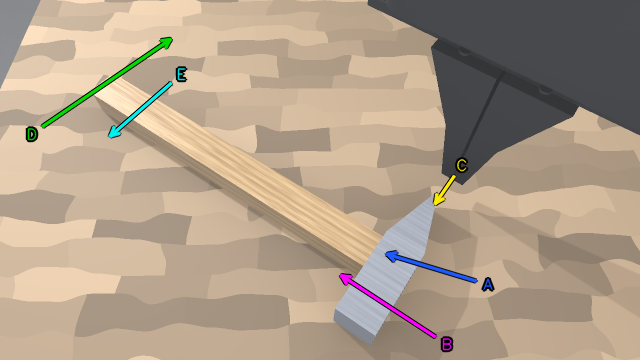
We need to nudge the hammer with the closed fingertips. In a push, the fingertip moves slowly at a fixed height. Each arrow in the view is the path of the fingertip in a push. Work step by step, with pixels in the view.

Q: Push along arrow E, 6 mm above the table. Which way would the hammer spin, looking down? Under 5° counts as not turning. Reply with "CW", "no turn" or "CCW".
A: Center of mass: [363, 255]
Path: [170, 83] to [110, 135]
Looking along the push, its line passes 174 mm right of the center of mass.
Pushing on the right turns it counterclockwise.
Answer: CCW
